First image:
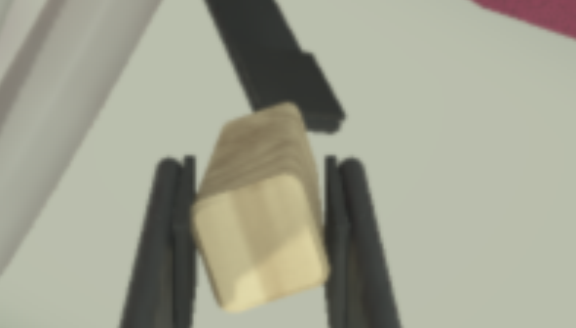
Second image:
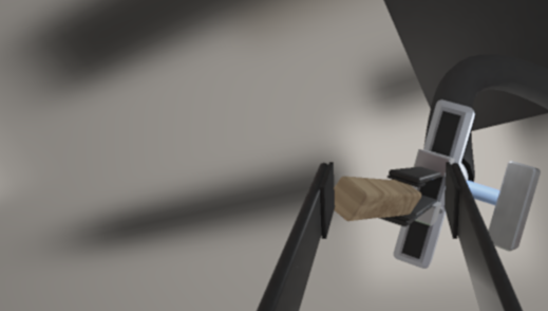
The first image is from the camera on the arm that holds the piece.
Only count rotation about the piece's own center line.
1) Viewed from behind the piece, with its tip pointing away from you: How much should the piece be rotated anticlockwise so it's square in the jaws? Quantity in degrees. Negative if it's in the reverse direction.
-18

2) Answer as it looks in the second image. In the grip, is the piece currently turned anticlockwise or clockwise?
Clockwise

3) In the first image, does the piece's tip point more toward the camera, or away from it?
Away

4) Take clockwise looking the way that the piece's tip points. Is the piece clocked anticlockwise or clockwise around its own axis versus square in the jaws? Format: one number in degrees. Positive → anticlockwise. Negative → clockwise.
18
